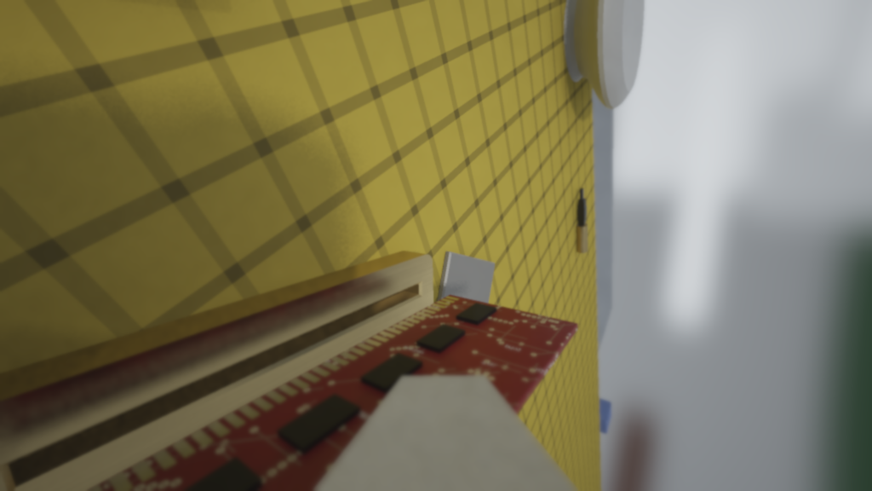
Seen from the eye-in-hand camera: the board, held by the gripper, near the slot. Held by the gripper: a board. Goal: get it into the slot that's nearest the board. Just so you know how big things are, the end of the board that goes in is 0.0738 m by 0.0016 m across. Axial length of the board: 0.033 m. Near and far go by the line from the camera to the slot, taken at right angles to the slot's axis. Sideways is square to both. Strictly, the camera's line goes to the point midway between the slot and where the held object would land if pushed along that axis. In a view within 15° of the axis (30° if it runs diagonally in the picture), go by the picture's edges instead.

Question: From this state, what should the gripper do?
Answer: It's lined up and straight, so slide it straight in.
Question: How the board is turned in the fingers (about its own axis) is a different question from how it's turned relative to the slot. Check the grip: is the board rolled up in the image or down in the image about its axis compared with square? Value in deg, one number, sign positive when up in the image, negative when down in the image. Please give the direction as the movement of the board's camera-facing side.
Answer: 0
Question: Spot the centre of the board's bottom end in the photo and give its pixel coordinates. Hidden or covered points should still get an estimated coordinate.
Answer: [337, 358]
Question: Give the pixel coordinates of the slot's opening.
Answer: [303, 344]
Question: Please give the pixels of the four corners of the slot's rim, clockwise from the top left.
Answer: [11, 466], [420, 284], [420, 294], [18, 489]
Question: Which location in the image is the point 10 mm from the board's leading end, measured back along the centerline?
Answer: [377, 376]
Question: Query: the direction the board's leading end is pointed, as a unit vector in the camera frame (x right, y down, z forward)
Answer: [-0.82, -0.12, 0.56]
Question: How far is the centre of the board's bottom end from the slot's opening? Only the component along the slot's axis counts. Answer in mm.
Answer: 10.0 mm
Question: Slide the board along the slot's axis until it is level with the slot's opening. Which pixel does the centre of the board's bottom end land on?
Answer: [303, 344]
